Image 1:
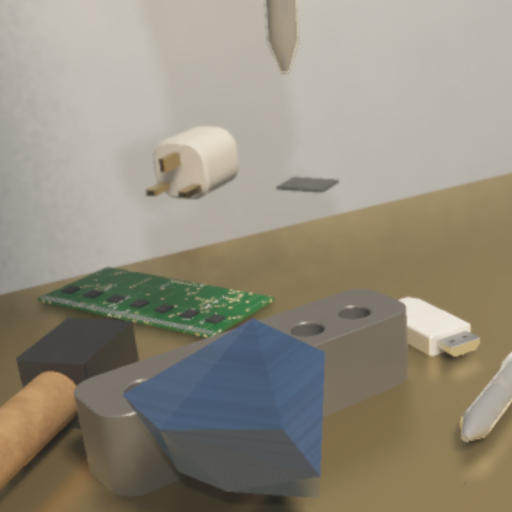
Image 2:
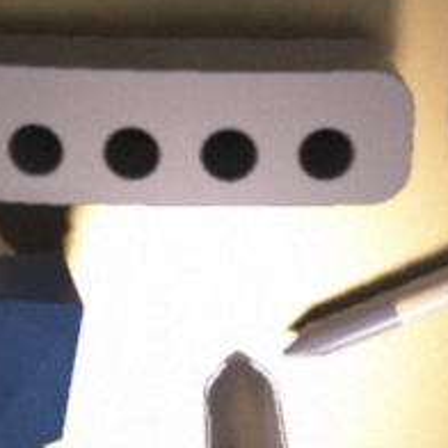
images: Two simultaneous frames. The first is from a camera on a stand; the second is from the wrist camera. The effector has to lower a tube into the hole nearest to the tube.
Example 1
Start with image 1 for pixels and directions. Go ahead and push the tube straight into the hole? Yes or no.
Yes. It's lined up and straight, so guide it straight in.
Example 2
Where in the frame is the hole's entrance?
(307, 328)
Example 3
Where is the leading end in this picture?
(284, 73)
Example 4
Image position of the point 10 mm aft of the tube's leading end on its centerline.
(282, 38)
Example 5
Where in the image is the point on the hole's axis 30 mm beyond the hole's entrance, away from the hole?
(300, 244)
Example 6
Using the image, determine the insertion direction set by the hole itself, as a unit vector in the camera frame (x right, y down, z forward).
[0.04, 0.90, 0.44]
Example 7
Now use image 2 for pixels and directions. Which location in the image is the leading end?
(237, 356)
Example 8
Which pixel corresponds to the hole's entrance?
(229, 155)
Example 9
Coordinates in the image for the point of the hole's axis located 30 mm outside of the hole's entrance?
(231, 210)
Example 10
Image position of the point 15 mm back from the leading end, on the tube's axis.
(243, 418)
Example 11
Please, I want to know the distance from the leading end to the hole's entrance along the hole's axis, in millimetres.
83.4
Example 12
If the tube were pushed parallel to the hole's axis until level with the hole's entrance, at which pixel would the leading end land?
(229, 152)
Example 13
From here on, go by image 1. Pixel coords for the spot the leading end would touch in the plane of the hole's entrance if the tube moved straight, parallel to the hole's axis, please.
(306, 328)
